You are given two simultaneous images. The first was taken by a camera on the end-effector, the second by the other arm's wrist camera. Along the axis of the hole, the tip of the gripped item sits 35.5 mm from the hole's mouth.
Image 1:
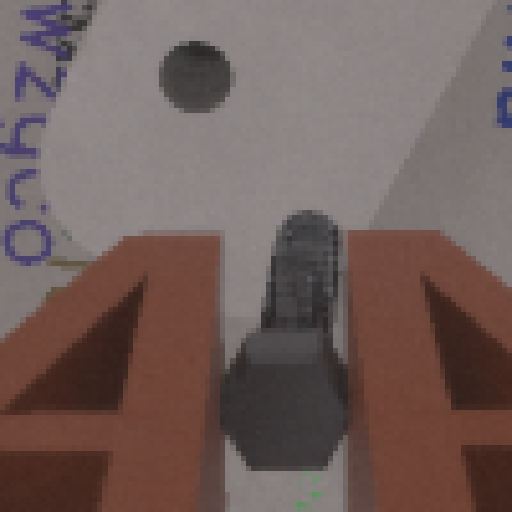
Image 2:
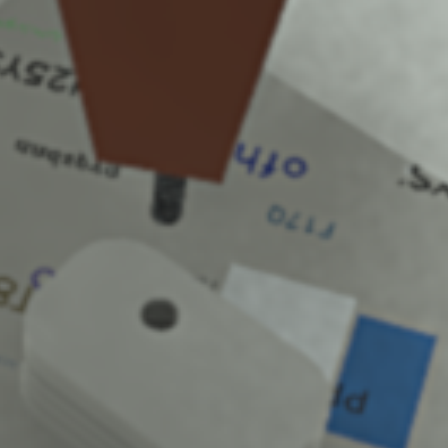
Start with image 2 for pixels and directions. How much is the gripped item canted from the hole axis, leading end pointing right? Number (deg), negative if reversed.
0

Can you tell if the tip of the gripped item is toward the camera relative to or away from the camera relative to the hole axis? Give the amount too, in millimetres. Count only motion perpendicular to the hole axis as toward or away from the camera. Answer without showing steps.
Toward, 8.7 mm

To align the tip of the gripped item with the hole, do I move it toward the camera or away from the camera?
Away
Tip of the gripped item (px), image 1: (309, 240)
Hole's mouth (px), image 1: (195, 77)
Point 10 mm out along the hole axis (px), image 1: (187, 116)
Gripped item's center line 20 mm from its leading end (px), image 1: (289, 376)
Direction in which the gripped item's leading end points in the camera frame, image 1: [0.07, -0.21, 0.98]
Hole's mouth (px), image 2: (159, 314)
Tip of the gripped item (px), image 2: (166, 214)
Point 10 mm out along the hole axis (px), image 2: (164, 274)
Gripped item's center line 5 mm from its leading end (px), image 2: (169, 188)
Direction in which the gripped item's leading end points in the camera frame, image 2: [0.02, 0.59, 0.81]
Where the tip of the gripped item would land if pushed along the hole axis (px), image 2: (148, 365)
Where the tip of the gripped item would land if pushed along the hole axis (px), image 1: (312, 76)
